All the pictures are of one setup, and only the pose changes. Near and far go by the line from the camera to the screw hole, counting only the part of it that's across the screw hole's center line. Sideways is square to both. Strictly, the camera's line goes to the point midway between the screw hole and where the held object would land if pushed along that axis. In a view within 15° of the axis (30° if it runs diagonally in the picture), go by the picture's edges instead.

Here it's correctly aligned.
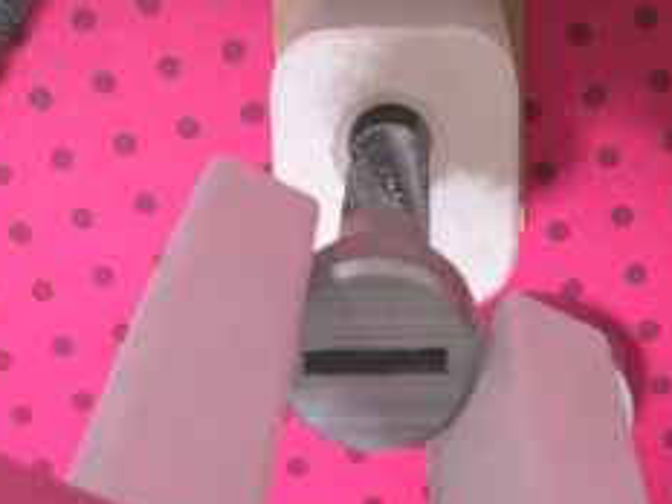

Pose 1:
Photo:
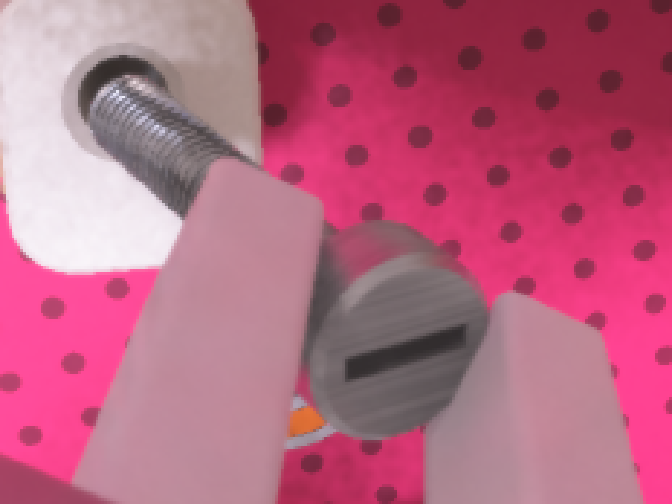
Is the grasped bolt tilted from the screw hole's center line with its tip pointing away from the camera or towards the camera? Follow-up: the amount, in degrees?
Towards, 6.8 degrees
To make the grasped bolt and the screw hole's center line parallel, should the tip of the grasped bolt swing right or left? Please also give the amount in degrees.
Right, 20.8 degrees
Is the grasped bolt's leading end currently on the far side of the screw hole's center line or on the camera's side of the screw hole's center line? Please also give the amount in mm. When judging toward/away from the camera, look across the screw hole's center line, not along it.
Camera's side, 0.1 mm
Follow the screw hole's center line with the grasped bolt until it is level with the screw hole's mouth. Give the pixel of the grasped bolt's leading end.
(124, 103)

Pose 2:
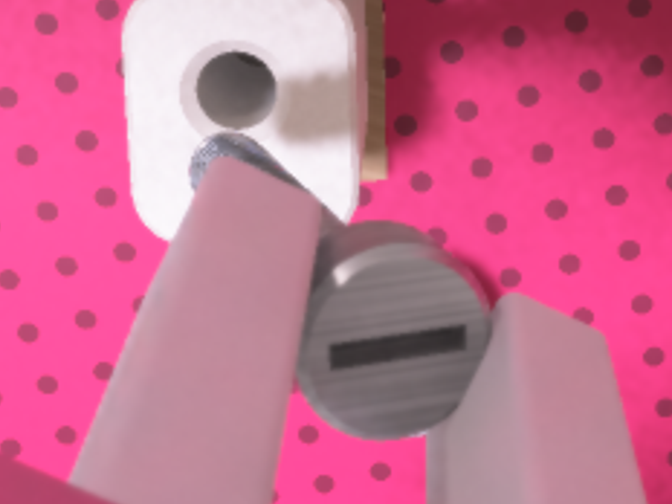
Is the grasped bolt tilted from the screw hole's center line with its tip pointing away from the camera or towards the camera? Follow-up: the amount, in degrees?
Away, 8.8 degrees
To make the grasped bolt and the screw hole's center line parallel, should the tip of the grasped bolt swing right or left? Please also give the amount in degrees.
Right, 18.1 degrees
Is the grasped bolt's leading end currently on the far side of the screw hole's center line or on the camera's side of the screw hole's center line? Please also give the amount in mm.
Far side, 2.5 mm
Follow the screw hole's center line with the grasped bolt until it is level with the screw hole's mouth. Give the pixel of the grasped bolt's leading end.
(245, 118)

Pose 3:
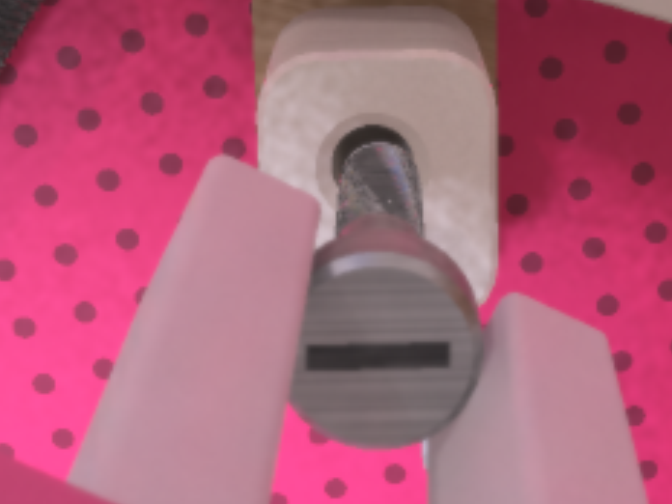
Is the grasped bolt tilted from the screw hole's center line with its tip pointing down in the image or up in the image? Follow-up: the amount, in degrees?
Up, 0.8 degrees
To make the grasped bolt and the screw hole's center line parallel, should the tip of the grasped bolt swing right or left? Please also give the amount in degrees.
Left, 0.4 degrees
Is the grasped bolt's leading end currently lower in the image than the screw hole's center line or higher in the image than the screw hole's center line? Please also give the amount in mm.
Higher, 1.3 mm
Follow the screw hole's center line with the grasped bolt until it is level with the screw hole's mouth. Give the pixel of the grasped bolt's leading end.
(379, 158)
